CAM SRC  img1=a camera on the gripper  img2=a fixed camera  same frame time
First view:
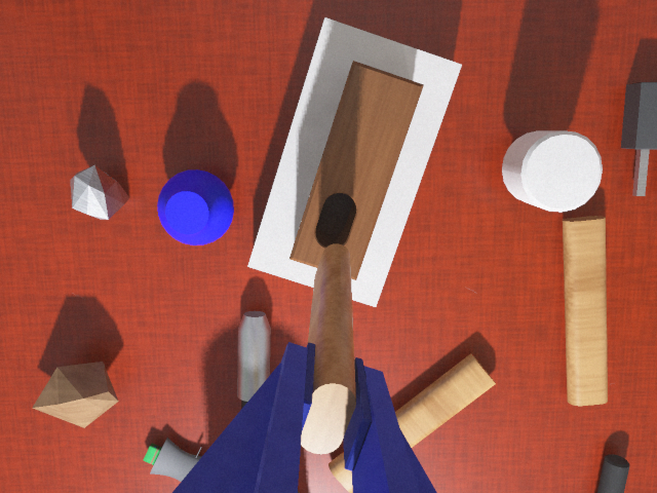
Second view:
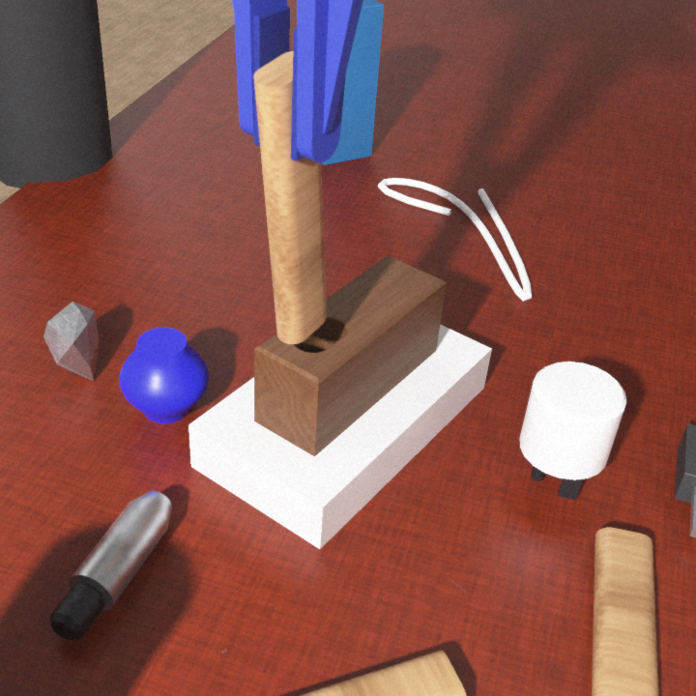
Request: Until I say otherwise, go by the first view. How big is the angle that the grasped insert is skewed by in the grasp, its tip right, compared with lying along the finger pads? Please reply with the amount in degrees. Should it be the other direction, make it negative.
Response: -2

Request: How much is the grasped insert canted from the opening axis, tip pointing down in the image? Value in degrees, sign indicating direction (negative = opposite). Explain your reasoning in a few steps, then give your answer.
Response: Tip at (332, 267)
50 mm back along its center line: (329, 337)
If it were straight, that would be at (333, 310)
The difference has a component of 28.3 px down in the image
At about 3.62 px/mm, that's 28.3 / 3.62 = 7.8 mm
Its rear end leans asin(7.8 / 50) = 9° that way, so its tip points up in the image
Answer: -9

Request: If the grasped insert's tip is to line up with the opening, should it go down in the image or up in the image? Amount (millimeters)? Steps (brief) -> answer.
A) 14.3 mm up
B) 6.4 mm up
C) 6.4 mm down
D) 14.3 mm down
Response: Tip at (332, 267), opening at (335, 221)
Gap along the axis ≈ 13.2 mm
Pushed straight in, it lands at (332, 259)
Its miss has a component of 38.8 px down in the image
Scale that way ≈ 2.71 px/mm
Offset = 38.8 / 2.71 = 14.3 mm
Answer: A

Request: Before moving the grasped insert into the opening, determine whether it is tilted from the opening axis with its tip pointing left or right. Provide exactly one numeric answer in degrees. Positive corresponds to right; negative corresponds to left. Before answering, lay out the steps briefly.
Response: Tip at (332, 267)
50 mm back along its center line: (329, 337)
If it were straight, that would be at (333, 310)
The difference has a component of 3.7 px left
At about 3.78 px/mm, that's 3.7 / 3.78 = 1.0 mm
Its rear end leans asin(1.0 / 50) = 1° that way, so its tip points right
Answer: 1
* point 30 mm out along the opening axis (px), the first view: (337, 235)
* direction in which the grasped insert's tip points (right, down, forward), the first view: [0.02, -0.34, 0.94]
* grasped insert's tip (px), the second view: (302, 324)
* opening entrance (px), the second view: (320, 334)
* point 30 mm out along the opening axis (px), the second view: (324, 255)
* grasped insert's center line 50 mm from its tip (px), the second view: (293, 191)
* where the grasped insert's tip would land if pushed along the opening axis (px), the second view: (300, 358)
